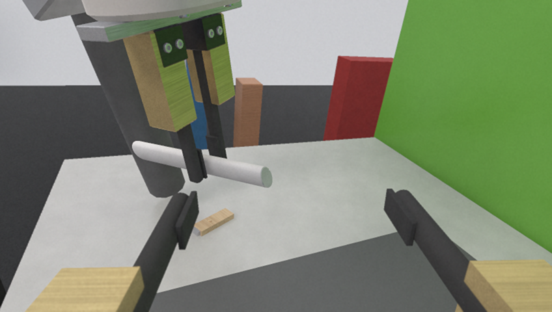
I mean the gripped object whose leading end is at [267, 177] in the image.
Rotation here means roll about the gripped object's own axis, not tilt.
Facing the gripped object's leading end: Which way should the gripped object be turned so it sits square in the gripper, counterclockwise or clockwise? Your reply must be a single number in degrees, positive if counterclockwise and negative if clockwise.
-32
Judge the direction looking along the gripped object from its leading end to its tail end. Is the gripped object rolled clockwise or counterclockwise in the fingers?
counterclockwise
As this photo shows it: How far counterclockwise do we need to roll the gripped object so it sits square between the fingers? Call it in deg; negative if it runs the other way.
-32
